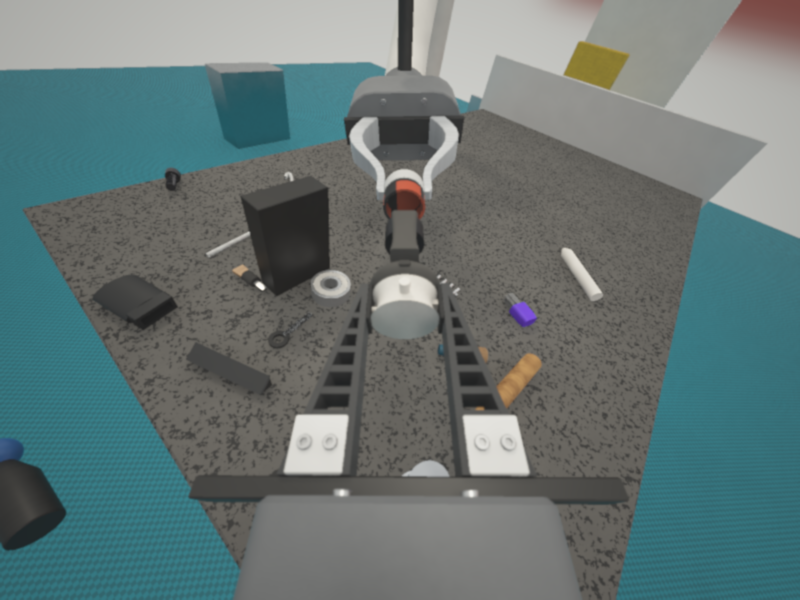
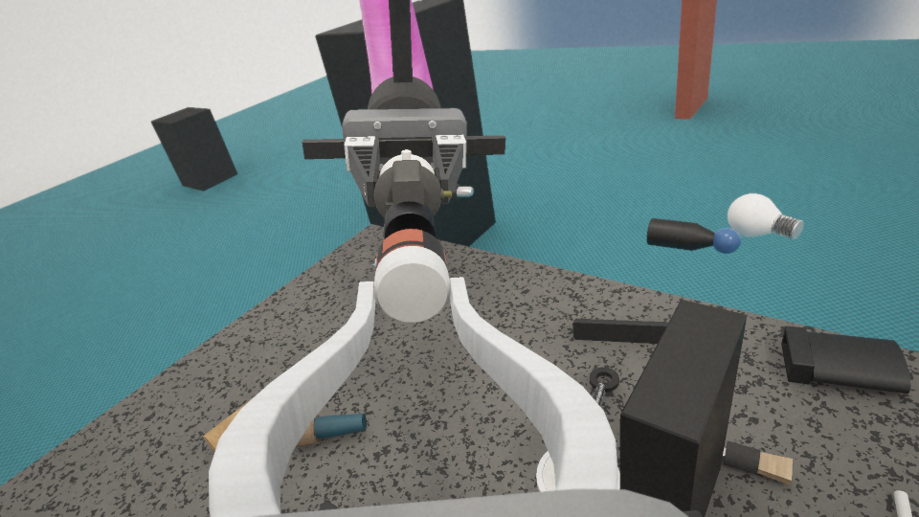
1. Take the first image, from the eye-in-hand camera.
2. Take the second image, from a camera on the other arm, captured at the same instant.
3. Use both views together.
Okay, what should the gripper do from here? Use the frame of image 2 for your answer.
It's lined up and straight, so slide it straight in.
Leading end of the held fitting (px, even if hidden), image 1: [404, 228]
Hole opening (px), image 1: [404, 208]
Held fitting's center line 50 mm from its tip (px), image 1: [404, 294]
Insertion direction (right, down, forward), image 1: [0.01, -0.78, 0.63]
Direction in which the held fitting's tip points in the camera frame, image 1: [0.01, -0.78, 0.63]
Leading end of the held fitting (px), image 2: [409, 236]
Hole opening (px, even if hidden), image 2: [411, 260]
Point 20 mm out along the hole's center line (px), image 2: [410, 236]
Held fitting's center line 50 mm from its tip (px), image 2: [408, 192]
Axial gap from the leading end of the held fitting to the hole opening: 20.2 mm
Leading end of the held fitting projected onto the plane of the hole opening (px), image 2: [410, 259]
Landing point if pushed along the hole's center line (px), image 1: [404, 208]
